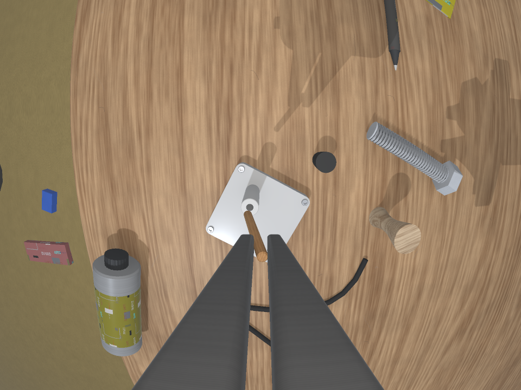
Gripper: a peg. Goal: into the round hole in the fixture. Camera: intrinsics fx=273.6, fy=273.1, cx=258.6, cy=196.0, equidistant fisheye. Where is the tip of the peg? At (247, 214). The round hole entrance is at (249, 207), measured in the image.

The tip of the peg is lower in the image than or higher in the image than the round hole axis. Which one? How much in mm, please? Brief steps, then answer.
Leading end at (247, 214), round hole at (249, 207)
Gap along the axis ≈ 26.9 mm
Pushed straight in, it lands at (249, 203)
Its miss has a component of 3.7 px up in the image
Scale that way ≈ 1.34 px/mm
Offset = 3.7 / 1.34 = 2.8 mm
So: Higher, 2.8 mm
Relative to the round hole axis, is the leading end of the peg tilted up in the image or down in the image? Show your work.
Leading end at (247, 214)
50 mm back along its center line: (259, 249)
If it were straight, that would be at (241, 245)
The difference has a component of 4.7 px down in the image
At about 2.02 px/mm, that's 4.7 / 2.02 = 2.3 mm
Its tail end leans asin(2.3 / 50) = 3° that way, so its leading end points up in the image
So: Up
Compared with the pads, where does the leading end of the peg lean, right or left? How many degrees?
Left, 9 degrees
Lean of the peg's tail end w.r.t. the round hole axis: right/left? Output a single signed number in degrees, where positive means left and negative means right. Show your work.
Leading end at (247, 214)
50 mm back along its center line: (259, 249)
If it were straight, that would be at (241, 245)
The difference has a component of 17.9 px right
At about 2.21 px/mm, that's 17.9 / 2.21 = 8.1 mm
Its tail end leans asin(8.1 / 50) = 9° that way, so its leading end points left
So: -9
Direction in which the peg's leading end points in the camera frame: [-0.15, -0.26, 0.95]
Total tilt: 10 degrees
